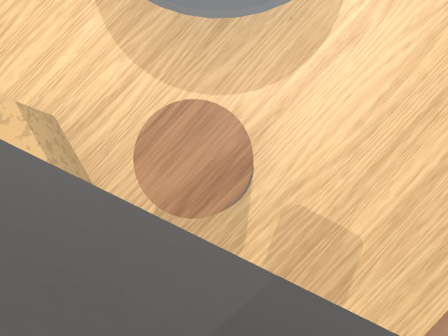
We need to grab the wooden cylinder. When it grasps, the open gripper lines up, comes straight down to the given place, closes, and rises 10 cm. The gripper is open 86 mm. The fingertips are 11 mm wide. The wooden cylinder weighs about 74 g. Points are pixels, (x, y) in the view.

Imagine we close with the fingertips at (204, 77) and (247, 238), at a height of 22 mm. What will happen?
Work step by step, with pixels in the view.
Way in: clear.
The fingers overlap it by 39 mm from their tips.
Width at the pads: 48 mm
Once gripped, the pads press on it about 15° from head-on.
Weight: about 74 g
Center of mass: (201, 163), 12 mm horizontally from the middle of where it's gripped
The pads can hold that.
Answer: It's held firmly, and lifts cleanly.
